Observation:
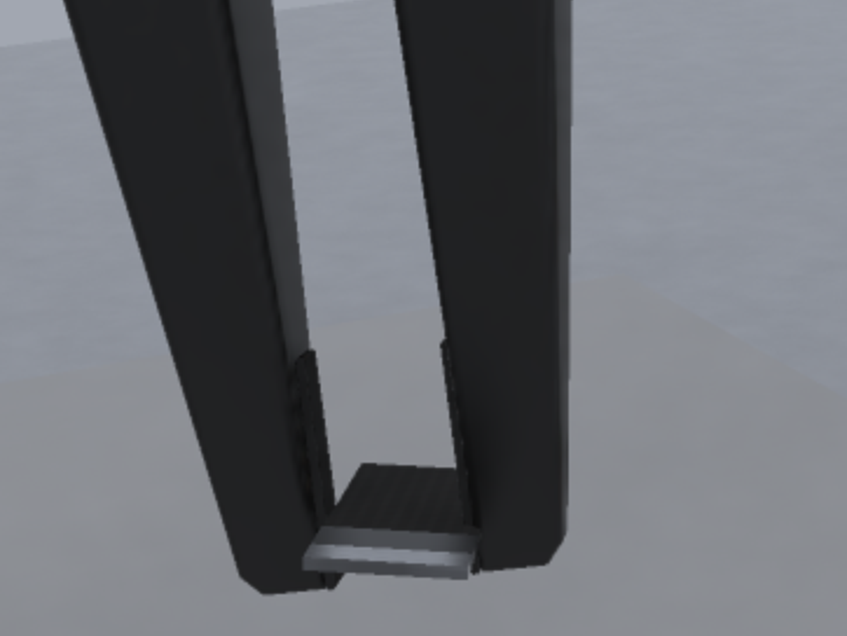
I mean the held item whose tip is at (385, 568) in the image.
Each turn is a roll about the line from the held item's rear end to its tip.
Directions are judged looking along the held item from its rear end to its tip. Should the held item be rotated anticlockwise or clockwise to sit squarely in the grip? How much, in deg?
10° clockwise

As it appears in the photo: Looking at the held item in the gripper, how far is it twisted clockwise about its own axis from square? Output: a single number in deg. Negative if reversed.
+10

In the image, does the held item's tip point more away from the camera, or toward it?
toward

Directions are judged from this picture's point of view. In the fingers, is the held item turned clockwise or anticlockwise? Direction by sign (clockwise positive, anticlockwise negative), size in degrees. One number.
+10
